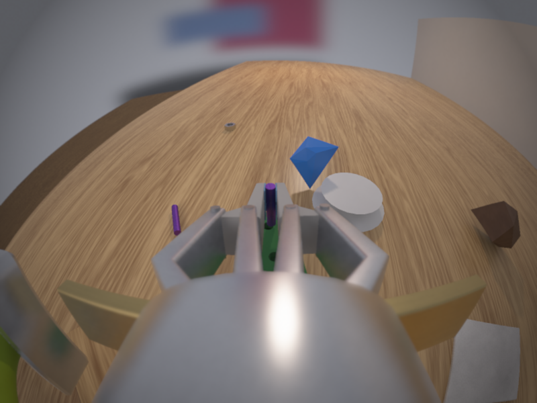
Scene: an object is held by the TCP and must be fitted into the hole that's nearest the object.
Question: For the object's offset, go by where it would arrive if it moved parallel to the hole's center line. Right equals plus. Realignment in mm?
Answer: -2.5 mm
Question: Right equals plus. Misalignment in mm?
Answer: 2.5 mm
